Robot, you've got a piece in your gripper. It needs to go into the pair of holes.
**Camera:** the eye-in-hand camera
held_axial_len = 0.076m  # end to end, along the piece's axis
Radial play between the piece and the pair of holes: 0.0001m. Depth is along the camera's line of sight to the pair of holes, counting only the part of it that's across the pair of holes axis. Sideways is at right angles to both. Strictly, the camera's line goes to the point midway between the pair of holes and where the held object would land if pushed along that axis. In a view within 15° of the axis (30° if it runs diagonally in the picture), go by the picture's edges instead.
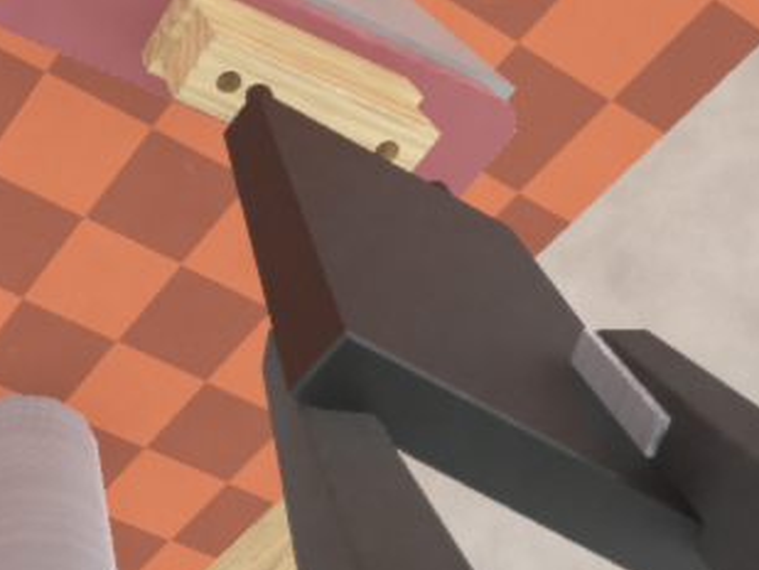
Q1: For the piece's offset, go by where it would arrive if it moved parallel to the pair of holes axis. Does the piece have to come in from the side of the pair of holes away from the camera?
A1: No
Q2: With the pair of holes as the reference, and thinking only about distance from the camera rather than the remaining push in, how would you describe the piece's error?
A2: Closer to the camera than the target
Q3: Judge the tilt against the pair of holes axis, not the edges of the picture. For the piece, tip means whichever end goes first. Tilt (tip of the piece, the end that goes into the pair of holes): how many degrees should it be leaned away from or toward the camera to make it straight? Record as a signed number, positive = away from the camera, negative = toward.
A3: -8.2°
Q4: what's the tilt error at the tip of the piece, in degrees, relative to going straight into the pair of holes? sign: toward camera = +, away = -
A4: -8.2°
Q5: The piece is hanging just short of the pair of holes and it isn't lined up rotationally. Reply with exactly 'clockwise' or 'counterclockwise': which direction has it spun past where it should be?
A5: clockwise
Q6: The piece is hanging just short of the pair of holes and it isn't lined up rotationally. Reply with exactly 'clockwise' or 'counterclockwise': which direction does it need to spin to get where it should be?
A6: counterclockwise
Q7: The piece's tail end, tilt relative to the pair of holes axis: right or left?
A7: left
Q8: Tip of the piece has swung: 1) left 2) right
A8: 2
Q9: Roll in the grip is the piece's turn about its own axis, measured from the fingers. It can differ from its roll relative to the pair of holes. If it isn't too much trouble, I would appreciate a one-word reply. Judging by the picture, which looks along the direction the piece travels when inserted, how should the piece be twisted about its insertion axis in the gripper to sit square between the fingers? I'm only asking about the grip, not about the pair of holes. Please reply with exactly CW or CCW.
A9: CCW
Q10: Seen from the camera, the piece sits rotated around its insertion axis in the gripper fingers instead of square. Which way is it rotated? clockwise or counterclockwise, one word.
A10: clockwise
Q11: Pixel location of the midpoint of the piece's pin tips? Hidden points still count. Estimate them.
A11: [346, 142]
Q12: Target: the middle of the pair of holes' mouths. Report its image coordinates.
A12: [309, 117]
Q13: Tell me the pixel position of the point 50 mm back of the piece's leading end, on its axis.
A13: [437, 313]
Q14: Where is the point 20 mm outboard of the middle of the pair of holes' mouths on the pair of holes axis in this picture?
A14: [347, 172]
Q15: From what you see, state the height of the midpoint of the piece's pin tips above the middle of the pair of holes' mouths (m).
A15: 0.014 m
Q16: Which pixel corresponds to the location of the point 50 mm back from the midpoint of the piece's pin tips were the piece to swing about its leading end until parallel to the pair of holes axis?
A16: [486, 337]
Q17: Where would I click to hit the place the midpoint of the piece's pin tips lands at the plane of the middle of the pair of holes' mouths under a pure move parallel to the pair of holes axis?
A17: [319, 105]
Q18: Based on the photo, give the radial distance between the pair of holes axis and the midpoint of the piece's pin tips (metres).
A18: 0.003 m
